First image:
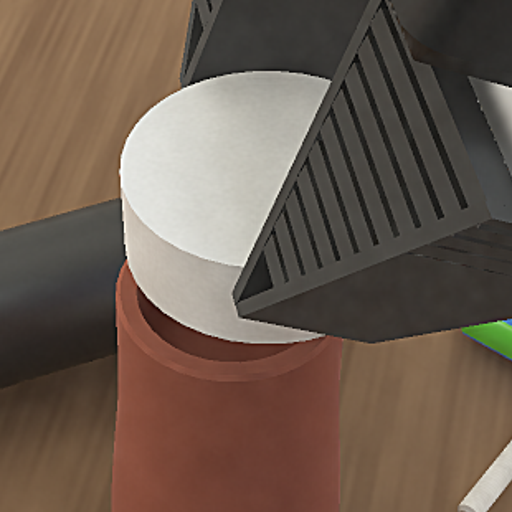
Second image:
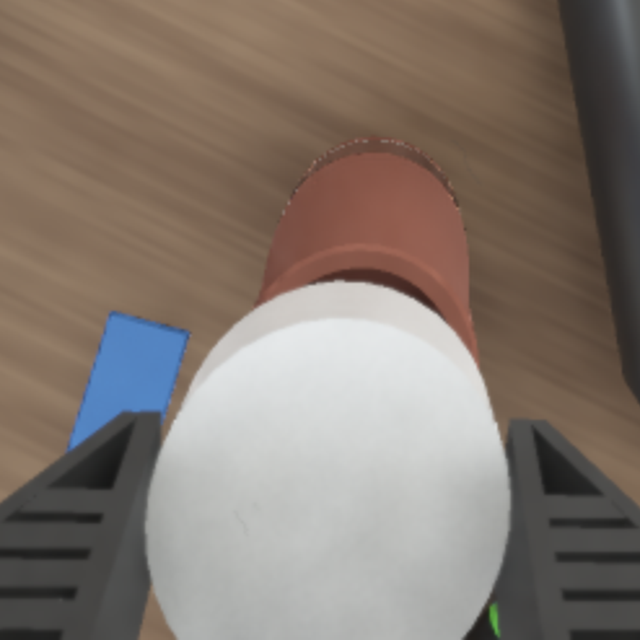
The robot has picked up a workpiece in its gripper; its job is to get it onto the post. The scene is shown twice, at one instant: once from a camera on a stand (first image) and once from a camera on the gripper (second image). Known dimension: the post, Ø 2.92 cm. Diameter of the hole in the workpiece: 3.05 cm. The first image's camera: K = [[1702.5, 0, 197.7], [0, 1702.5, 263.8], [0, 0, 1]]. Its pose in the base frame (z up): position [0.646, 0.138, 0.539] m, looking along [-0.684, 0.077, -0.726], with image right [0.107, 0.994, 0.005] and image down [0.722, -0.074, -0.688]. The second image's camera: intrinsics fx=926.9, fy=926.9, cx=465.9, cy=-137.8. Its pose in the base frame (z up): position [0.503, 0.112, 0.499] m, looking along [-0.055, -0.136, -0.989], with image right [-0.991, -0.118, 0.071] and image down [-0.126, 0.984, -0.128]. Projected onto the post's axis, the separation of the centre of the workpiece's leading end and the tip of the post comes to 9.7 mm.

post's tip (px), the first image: [231, 289]
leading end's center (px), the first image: [266, 241]
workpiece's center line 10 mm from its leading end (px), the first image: [267, 180]
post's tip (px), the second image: [357, 372]
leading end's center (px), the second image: [336, 447]
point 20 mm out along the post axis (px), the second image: [348, 457]
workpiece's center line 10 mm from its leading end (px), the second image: [332, 496]
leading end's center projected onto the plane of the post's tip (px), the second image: [341, 407]
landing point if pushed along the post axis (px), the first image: [264, 294]
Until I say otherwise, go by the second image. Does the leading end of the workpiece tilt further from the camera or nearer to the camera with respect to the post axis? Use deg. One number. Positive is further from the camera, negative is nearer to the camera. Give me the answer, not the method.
1.4
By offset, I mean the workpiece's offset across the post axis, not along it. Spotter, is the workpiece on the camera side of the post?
No
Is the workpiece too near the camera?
No
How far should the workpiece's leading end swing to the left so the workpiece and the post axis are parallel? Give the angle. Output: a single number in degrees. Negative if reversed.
-1.6
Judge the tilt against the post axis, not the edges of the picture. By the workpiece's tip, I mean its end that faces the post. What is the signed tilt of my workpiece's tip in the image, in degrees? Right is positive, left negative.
-1.6°
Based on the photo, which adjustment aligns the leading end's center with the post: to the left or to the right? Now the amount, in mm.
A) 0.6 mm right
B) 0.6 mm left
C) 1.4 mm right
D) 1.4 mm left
C
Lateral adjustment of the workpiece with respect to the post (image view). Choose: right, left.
Right
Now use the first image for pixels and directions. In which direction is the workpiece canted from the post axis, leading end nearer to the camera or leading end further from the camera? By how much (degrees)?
nearer, 1.4 degrees
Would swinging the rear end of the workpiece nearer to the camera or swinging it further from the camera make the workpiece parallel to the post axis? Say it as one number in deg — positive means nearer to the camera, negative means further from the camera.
1.4
